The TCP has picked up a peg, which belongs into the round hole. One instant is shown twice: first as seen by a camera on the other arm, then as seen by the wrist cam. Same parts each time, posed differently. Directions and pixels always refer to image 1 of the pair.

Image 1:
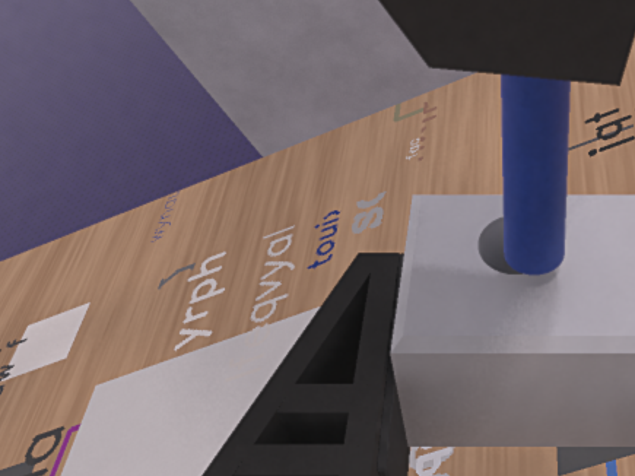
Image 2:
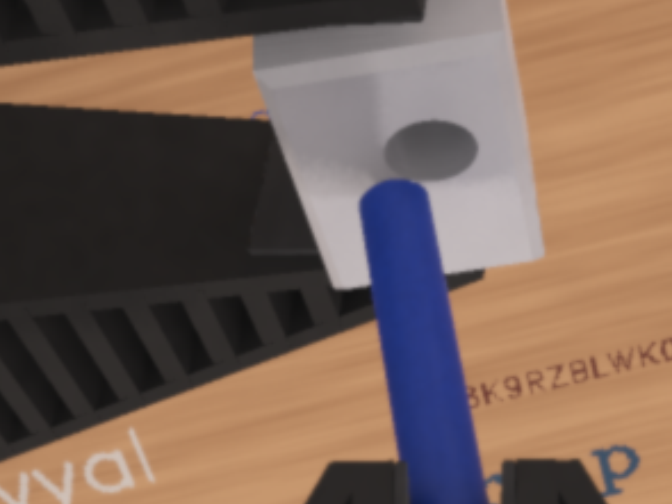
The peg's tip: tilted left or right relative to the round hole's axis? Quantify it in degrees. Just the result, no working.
1° left
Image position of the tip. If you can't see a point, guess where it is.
(534, 256)
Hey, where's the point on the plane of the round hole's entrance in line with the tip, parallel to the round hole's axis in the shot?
(534, 272)

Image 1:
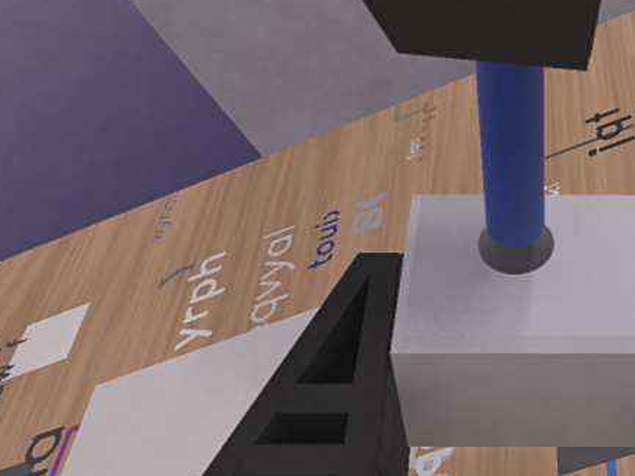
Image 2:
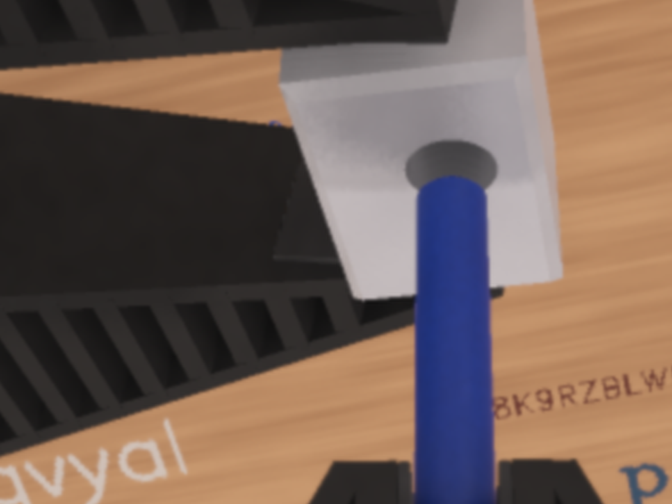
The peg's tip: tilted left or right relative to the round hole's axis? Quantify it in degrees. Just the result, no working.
0°
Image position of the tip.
(515, 227)
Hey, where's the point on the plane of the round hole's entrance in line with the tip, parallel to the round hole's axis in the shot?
(516, 243)

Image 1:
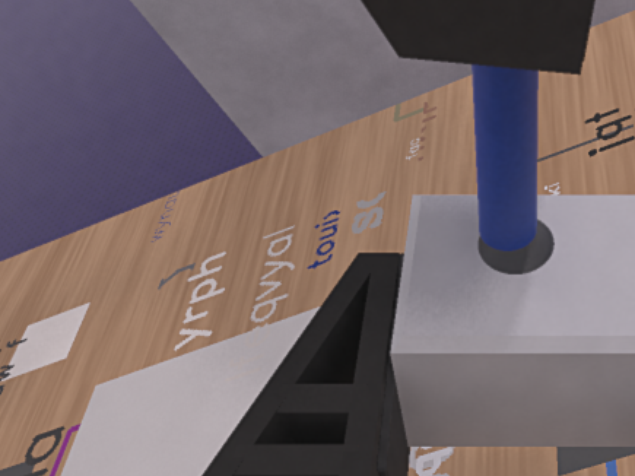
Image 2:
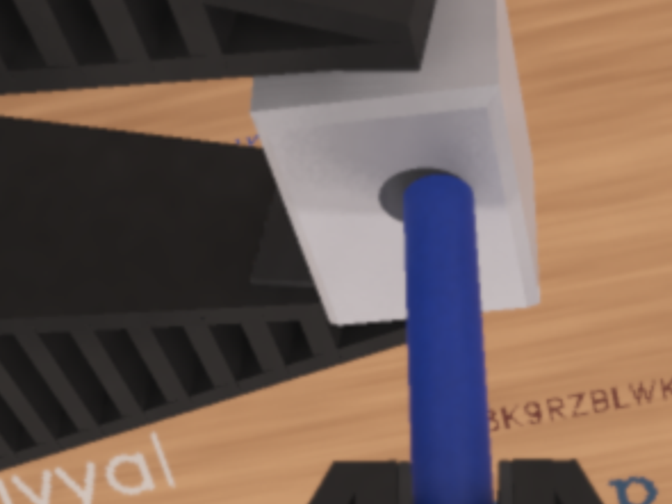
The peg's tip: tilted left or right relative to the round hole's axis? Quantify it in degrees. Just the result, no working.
1° left
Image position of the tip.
(507, 232)
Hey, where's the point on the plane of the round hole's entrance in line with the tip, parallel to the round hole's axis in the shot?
(508, 234)

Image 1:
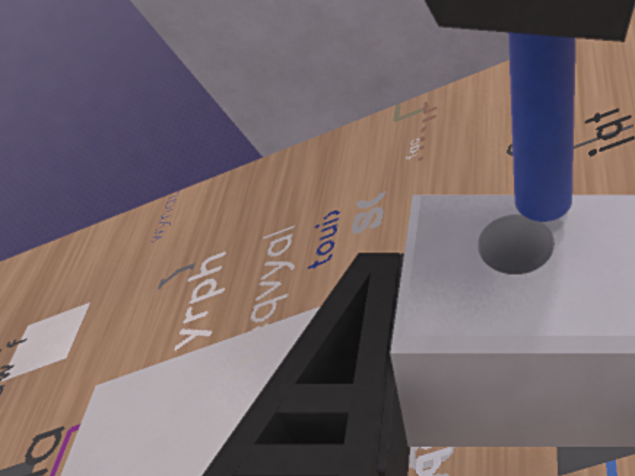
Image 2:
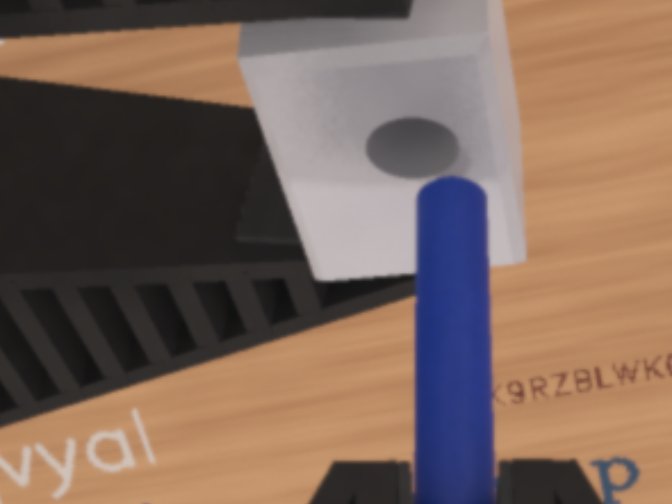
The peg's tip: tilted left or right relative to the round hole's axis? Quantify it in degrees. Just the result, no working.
0°
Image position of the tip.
(543, 203)
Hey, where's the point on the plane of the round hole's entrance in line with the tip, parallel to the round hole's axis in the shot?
(543, 222)

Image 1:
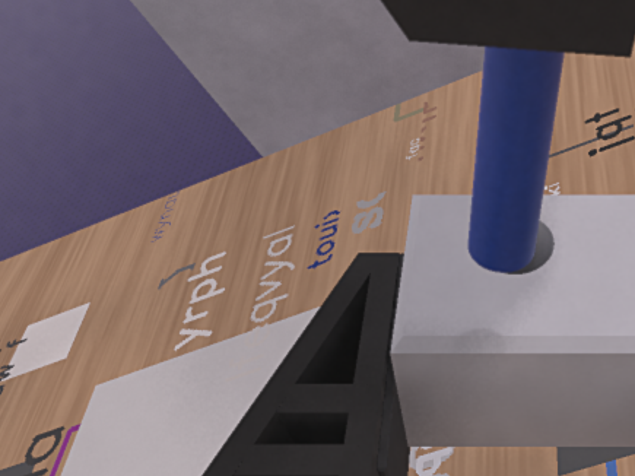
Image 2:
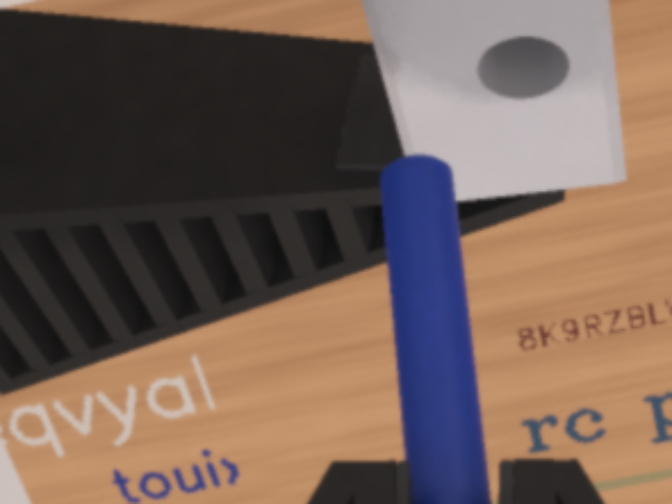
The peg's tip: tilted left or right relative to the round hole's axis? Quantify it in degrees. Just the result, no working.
7° left
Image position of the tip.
(500, 251)
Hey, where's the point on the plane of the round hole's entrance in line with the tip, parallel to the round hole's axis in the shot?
(504, 320)
